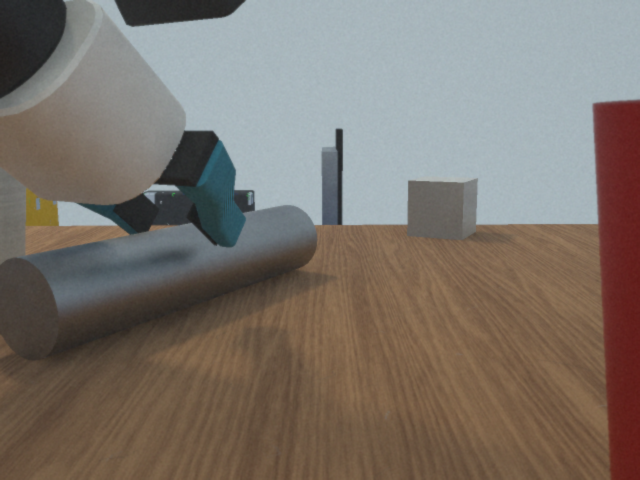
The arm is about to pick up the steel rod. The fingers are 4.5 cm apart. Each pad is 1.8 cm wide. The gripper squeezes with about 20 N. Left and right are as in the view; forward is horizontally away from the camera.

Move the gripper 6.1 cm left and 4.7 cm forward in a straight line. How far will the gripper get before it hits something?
About 1.0 cm
